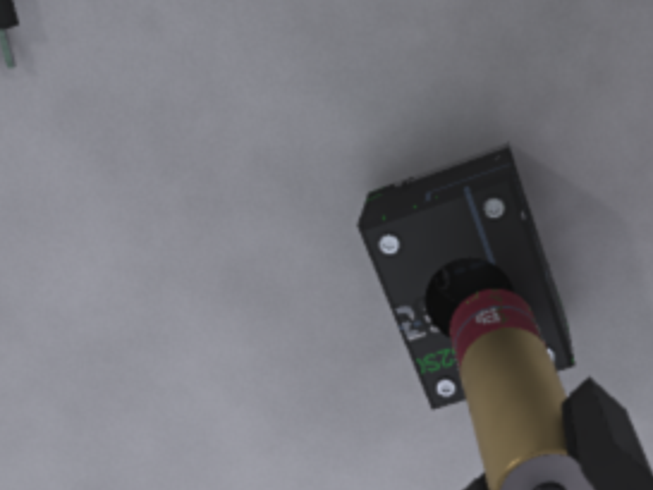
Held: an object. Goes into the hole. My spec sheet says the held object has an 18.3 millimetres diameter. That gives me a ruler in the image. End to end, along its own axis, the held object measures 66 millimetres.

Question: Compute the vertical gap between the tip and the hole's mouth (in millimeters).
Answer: 4.7 mm

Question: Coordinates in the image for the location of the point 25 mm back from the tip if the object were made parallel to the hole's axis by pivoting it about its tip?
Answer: (492, 376)

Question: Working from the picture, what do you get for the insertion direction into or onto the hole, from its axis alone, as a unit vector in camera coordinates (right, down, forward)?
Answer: [0.05, -0.48, 0.88]

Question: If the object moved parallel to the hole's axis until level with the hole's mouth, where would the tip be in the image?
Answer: (492, 319)

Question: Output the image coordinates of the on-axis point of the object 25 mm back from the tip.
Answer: (510, 382)

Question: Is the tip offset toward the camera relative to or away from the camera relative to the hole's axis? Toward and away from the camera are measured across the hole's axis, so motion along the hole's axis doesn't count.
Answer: Away

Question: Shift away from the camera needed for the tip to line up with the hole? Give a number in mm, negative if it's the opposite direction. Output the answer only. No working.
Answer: -4.3

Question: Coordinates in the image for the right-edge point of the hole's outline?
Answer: (515, 301)

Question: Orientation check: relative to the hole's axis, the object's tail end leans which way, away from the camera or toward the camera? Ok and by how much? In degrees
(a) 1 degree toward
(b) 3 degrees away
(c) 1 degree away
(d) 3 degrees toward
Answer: b

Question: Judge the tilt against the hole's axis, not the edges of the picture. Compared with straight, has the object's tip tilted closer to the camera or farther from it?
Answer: Closer to the camera.

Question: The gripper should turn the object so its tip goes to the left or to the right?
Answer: So the tip goes to the right.

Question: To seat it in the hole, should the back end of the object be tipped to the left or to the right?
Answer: left

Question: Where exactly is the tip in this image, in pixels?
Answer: (492, 327)

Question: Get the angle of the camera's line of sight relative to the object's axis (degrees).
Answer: 27 degrees

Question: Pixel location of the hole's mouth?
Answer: (469, 300)

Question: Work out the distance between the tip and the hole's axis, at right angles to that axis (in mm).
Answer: 6.5 mm
